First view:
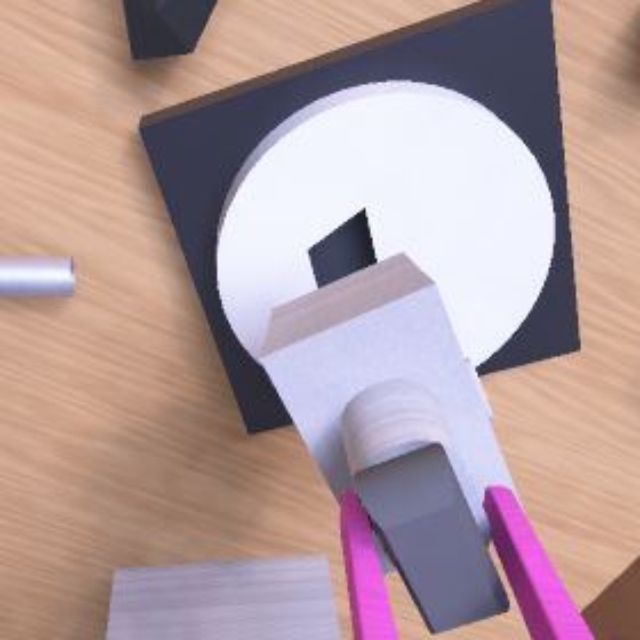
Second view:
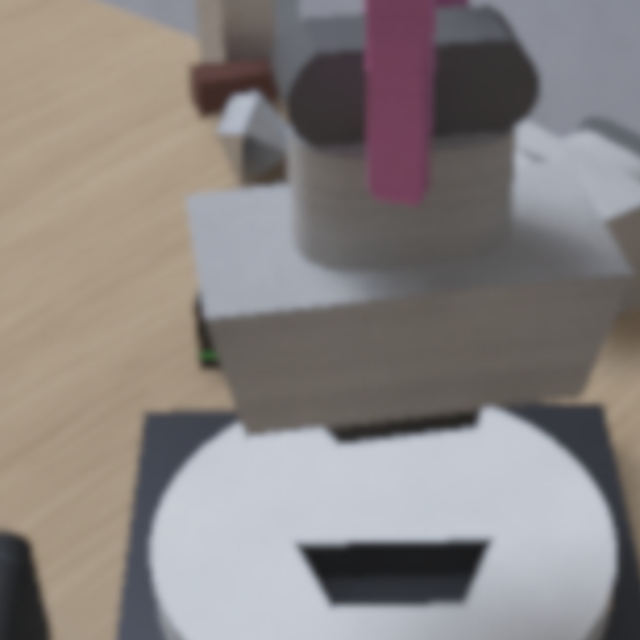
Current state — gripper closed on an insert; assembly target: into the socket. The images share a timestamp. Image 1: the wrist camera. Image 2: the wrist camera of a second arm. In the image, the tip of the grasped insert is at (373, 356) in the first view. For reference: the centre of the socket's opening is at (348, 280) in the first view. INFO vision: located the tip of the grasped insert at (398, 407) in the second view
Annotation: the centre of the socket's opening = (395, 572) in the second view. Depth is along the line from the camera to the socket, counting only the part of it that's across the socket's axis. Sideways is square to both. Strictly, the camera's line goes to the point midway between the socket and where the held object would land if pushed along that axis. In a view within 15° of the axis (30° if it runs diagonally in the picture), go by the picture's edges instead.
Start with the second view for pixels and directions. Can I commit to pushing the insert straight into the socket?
No. Roll the insert 9 deg clockwise, as seen from its back end. Then push it straight in.

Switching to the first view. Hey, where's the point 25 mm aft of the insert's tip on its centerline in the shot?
(395, 424)

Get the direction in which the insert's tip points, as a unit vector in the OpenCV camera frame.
[0.02, -0.57, 0.82]

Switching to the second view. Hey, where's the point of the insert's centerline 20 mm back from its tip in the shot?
(400, 301)

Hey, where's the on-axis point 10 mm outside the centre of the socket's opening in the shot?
(396, 531)

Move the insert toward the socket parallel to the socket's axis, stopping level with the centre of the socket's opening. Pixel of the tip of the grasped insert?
(395, 572)

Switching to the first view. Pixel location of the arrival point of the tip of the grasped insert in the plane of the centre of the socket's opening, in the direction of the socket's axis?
(348, 280)
